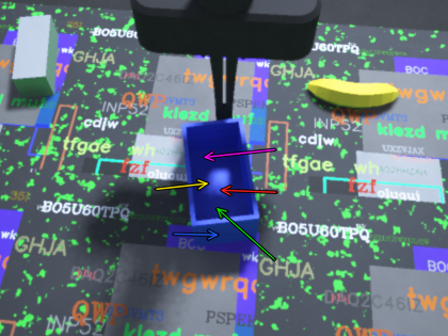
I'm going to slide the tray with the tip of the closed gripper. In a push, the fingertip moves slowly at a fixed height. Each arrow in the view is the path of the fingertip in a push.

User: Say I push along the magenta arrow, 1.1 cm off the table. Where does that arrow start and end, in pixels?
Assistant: From [275, 149] to [204, 157]

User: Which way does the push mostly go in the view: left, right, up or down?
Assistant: left

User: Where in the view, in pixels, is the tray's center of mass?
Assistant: [218, 183]

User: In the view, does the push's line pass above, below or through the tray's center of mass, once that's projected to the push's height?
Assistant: Above it

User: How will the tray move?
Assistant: It slides, and turns counterclockwise by about 35° (seen from above).
